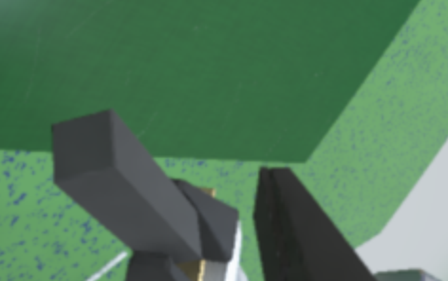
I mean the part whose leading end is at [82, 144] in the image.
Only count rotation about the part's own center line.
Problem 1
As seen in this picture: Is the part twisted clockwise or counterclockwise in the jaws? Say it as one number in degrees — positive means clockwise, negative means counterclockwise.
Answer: -16
